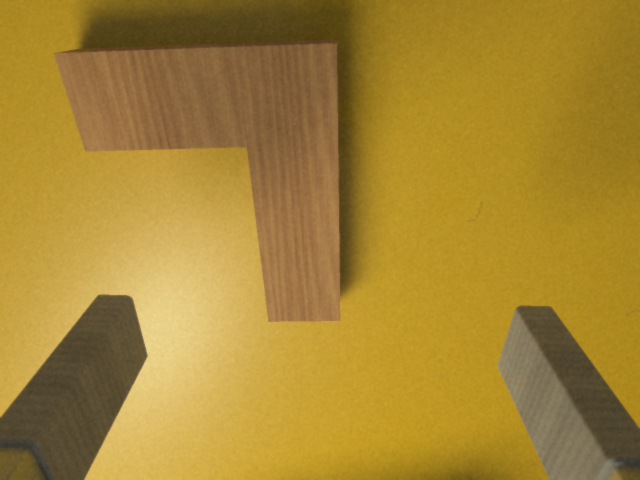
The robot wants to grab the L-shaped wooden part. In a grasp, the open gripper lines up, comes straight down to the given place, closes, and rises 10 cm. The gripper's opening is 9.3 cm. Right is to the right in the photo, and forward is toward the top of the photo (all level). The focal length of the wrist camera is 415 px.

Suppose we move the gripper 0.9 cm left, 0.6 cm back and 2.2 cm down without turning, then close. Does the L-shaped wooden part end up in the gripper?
No.

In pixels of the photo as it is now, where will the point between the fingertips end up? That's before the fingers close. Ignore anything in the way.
(293, 298)

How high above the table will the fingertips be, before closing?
1.9 cm
